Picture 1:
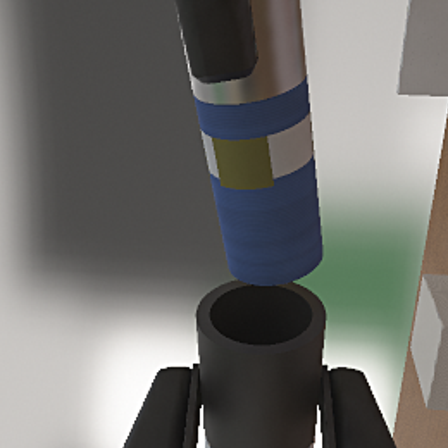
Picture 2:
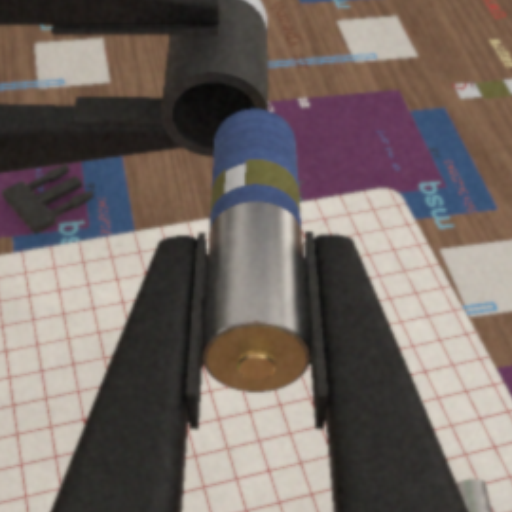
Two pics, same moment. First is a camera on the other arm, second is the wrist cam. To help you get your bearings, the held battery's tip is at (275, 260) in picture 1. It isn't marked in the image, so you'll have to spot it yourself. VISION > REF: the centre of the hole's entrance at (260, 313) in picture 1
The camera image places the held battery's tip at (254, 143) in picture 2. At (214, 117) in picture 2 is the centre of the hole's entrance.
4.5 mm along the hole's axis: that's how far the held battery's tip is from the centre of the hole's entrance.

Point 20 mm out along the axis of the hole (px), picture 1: (262, 184)
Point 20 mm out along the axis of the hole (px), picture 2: (210, 199)
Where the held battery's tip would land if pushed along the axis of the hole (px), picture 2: (254, 126)
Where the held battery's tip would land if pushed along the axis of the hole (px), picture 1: (275, 285)

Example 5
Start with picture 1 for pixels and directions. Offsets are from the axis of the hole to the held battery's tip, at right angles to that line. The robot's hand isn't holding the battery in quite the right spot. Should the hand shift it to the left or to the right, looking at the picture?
It should shift it to the left.

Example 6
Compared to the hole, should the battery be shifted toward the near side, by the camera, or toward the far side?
Toward the near side, 7.2 mm.

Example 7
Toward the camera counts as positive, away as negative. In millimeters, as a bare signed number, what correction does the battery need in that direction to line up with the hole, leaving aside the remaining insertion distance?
7.2

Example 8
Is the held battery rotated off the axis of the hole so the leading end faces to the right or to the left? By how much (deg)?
Right, 9°

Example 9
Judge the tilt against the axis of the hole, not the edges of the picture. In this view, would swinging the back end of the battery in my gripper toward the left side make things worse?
Yes

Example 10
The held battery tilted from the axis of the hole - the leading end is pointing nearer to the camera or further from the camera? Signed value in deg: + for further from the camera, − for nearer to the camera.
0
